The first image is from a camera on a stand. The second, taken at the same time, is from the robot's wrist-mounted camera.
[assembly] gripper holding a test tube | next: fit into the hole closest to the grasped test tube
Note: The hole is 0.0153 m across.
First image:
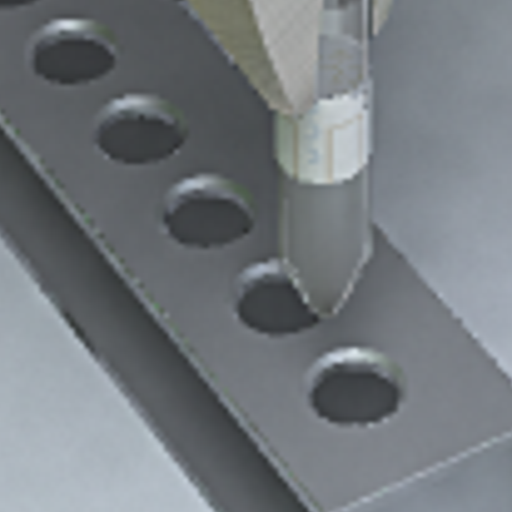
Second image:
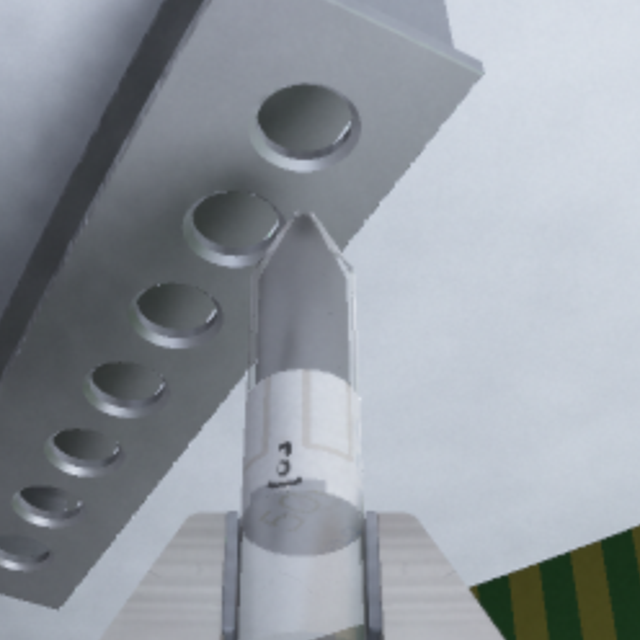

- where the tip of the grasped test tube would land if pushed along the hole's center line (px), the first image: [326, 374]
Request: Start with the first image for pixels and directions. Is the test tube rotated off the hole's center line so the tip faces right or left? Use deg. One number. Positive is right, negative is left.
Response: -1
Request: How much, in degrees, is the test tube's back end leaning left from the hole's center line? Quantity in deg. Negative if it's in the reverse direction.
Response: -1
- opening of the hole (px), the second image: [304, 128]
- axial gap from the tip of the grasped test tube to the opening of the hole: 15 mm
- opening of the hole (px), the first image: [354, 387]
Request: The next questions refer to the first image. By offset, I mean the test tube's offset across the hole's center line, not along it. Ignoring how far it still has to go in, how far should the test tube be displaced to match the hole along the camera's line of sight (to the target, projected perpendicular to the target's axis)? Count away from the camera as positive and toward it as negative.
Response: -3 mm
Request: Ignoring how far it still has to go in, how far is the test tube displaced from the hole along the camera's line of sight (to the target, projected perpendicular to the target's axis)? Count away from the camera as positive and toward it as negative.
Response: +3 mm
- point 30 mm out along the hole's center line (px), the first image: [352, 260]
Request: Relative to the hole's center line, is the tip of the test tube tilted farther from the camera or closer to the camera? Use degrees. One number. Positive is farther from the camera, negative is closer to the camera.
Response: 0
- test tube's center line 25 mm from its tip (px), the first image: [323, 202]
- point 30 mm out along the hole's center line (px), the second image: [304, 260]
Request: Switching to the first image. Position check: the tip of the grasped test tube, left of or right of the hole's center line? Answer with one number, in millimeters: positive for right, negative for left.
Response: -5
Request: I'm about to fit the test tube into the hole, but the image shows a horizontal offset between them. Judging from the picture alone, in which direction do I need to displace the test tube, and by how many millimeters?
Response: Right, 5 mm.
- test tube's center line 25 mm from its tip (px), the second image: [302, 341]
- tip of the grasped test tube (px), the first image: [324, 311]
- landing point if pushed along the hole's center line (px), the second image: [303, 155]
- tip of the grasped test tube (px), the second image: [303, 218]
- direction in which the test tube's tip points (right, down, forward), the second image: [0.00, -0.74, 0.67]
